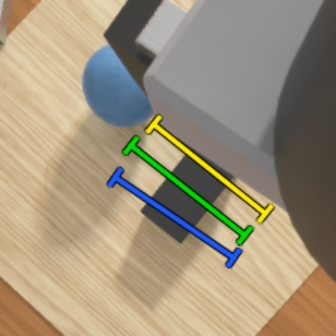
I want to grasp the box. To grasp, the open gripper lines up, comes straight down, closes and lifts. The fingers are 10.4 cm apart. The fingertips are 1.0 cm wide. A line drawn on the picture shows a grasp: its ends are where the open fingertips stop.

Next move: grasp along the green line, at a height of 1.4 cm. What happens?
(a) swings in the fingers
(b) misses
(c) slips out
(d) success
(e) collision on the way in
d
